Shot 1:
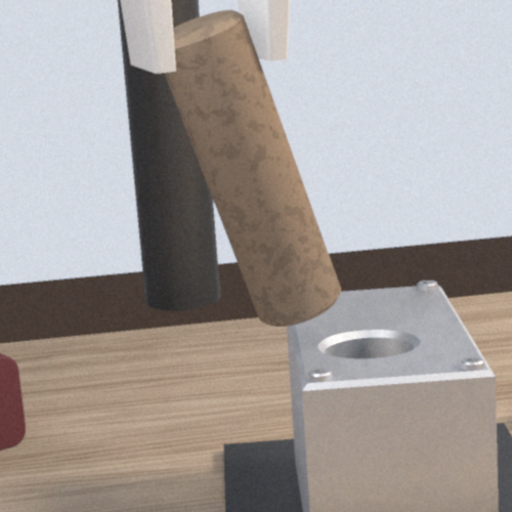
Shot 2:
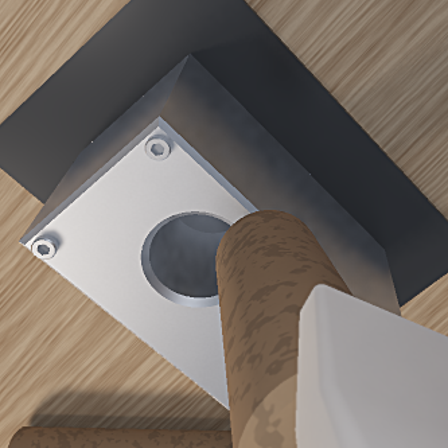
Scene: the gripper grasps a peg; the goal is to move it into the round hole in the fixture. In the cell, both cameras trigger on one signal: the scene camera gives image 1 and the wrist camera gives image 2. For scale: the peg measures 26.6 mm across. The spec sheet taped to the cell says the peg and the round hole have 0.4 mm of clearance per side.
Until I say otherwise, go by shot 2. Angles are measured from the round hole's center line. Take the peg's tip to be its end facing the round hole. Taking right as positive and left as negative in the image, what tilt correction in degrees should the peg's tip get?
5°
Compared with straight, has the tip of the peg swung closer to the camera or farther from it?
farther
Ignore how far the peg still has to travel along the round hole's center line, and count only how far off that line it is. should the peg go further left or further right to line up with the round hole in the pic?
further left
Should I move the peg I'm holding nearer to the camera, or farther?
I should move it farther.
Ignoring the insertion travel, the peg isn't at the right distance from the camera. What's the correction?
Move it farther from the camera.
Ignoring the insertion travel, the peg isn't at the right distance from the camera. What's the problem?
It's too close to the camera.
